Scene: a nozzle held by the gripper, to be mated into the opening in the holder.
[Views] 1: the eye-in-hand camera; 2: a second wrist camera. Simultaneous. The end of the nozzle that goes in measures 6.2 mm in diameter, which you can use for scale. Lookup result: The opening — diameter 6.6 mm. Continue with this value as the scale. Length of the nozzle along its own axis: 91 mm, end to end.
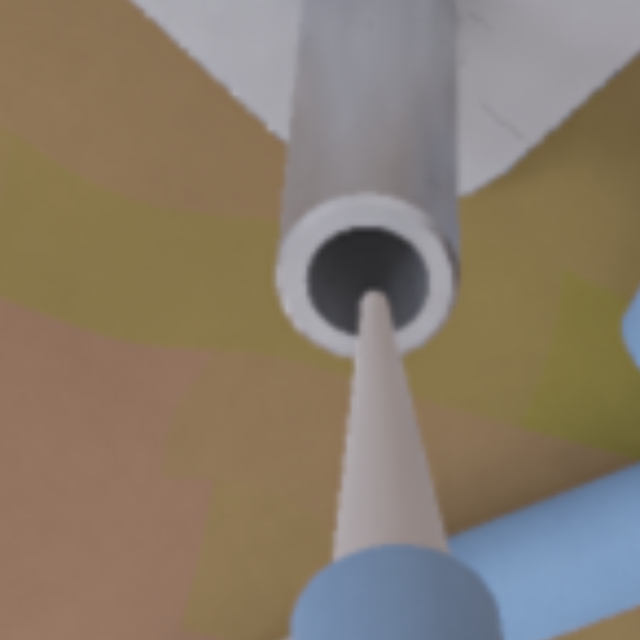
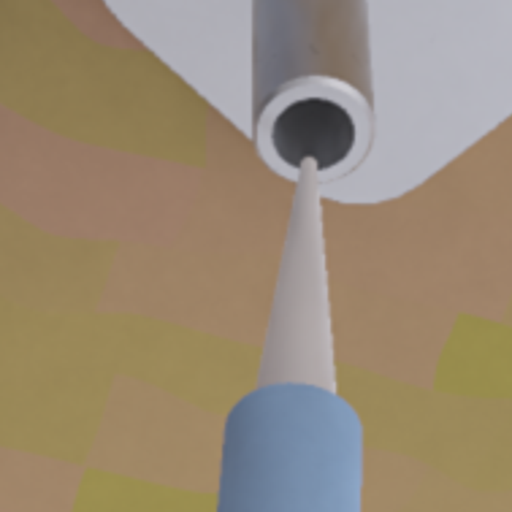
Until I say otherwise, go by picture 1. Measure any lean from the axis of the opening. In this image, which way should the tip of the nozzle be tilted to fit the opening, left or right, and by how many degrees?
Right, 3 degrees
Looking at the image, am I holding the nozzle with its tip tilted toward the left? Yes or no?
Yes
